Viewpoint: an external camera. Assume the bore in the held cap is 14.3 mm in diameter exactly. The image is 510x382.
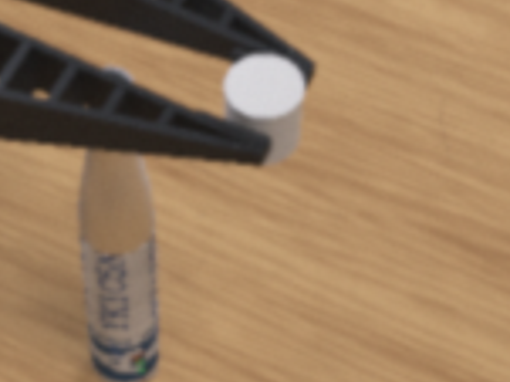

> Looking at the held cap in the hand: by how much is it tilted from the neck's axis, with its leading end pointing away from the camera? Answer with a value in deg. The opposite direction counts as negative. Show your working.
If it were straight, the held cap would be seen about 37° from end-on
It's seen about 37° from end-on
Its tail end leans 37 - 37 = 0°
=> 0

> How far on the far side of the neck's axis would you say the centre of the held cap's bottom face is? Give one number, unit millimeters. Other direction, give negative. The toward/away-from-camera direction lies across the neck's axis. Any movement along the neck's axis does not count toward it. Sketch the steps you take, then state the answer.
Leading end at x=261, y=135, neck at x=108, y=86
Gap along the axis ≈ 3.8 mm
Pushed straight on, it lands at x=261, y=145
Its miss has a component of 60.7 px toward the camera
Scale that way ≈ 3.42 px/mm
Offset = 60.7 / 3.42 = 17.7 mm
=> -17.7

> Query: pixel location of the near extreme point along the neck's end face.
x=108, y=107

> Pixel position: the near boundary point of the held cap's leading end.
x=262, y=166

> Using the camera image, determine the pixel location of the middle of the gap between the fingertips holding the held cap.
x=289, y=114

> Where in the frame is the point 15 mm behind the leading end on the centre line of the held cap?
x=263, y=94

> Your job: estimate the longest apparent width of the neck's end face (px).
52 px

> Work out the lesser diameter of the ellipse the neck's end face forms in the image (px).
41 px

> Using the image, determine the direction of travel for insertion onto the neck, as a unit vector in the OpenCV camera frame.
[0.06, 0.54, 0.84]

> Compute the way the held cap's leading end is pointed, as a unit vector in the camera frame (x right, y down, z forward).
[0.06, 0.54, 0.84]

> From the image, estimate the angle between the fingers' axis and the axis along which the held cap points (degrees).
90 degrees

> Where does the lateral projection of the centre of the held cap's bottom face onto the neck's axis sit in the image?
x=108, y=76
